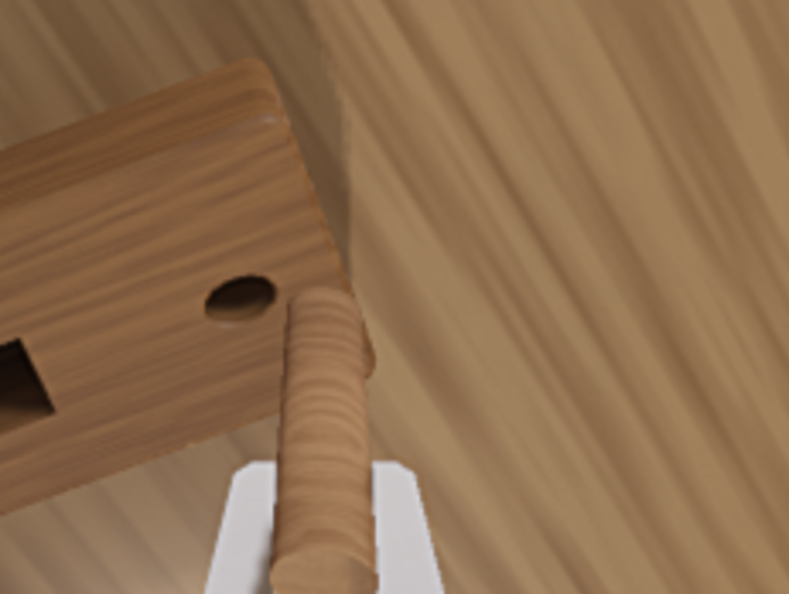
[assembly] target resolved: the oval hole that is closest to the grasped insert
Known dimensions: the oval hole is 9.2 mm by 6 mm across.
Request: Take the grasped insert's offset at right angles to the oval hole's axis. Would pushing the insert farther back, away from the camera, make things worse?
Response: No
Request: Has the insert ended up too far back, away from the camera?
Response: No
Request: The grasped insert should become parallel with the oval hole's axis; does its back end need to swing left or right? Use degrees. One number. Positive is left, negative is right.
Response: -5.5
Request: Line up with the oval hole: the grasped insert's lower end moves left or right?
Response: Left
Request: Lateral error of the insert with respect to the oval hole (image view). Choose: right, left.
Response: Right
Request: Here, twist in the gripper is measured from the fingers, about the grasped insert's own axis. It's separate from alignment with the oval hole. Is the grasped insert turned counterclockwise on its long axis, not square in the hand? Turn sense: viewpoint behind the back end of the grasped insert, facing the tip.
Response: No
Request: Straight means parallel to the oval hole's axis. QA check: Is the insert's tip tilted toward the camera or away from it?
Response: The tip is tilted 10.2° away from the camera.
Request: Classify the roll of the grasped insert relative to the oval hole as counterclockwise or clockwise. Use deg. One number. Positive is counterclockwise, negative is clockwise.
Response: -26.9
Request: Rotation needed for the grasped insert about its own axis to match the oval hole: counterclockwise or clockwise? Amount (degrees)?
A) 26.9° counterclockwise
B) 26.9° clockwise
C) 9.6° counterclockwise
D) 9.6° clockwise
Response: A
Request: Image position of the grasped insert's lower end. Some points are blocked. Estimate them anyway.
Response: [324, 309]
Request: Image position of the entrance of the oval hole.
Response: [240, 300]
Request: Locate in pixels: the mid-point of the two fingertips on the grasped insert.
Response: [324, 476]
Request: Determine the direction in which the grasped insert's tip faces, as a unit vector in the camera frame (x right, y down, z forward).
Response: [0.00, -0.30, 0.95]
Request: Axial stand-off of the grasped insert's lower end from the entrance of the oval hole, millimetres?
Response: 19.6 mm
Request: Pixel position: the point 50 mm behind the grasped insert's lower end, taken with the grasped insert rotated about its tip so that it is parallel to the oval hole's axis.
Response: [399, 553]
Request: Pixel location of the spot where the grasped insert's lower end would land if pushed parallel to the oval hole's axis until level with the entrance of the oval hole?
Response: [303, 240]
